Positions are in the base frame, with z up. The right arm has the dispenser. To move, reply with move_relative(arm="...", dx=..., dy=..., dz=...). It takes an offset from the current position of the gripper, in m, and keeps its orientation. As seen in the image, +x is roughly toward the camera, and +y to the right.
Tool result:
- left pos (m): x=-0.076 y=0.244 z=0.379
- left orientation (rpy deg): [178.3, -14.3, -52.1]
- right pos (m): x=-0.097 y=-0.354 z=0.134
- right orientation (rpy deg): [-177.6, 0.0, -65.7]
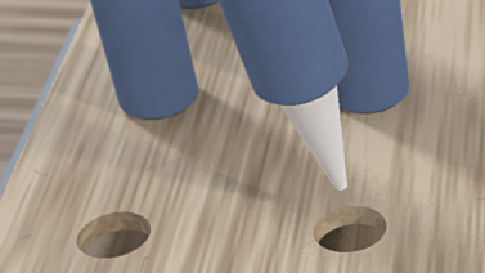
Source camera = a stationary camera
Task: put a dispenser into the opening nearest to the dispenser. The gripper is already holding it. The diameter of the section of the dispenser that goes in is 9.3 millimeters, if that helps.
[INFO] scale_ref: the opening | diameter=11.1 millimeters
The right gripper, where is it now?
x=-0.097 y=-0.354 z=0.134
